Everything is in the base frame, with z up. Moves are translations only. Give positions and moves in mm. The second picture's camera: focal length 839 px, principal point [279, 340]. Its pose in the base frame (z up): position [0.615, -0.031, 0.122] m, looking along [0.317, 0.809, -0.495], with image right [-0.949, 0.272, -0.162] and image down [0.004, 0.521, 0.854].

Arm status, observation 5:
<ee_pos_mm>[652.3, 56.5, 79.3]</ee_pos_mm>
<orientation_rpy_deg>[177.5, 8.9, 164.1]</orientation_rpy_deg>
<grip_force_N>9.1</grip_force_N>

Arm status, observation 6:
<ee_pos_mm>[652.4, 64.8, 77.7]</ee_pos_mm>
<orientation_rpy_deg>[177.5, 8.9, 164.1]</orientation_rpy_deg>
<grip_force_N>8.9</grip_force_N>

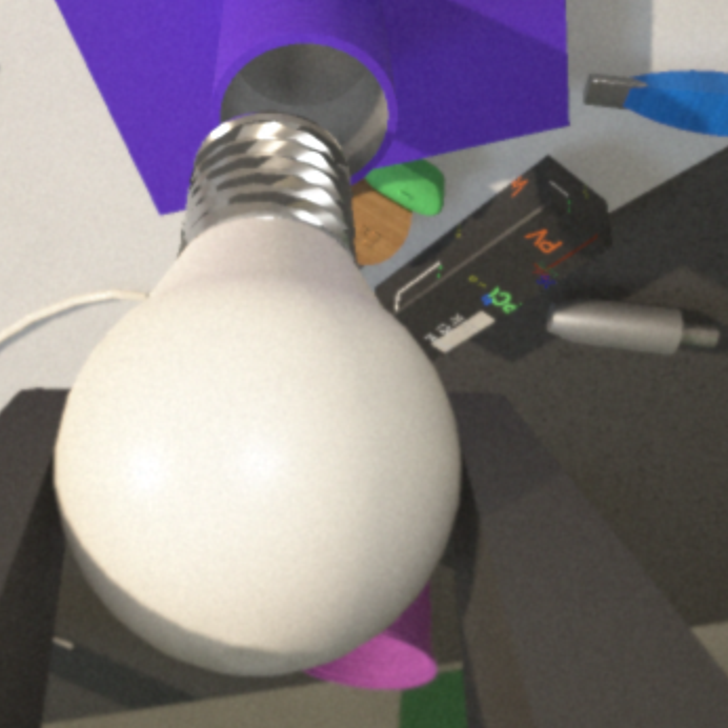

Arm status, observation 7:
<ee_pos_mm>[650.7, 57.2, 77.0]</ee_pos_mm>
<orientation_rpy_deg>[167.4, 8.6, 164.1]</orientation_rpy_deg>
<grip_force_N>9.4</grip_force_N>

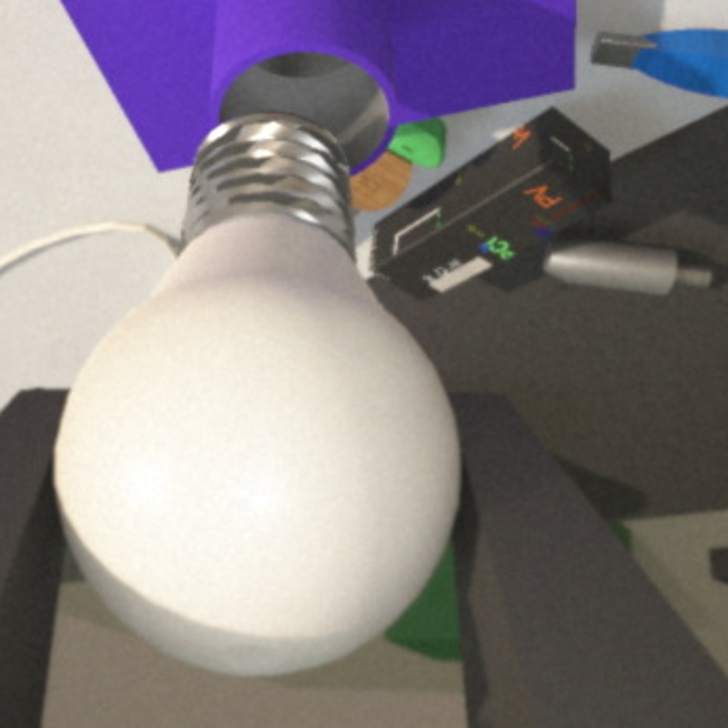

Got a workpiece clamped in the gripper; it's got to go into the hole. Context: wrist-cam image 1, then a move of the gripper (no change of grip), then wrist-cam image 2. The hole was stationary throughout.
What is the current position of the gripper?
[650.7, 57.2, 77.0]
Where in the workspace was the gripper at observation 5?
[652.3, 56.5, 79.3]
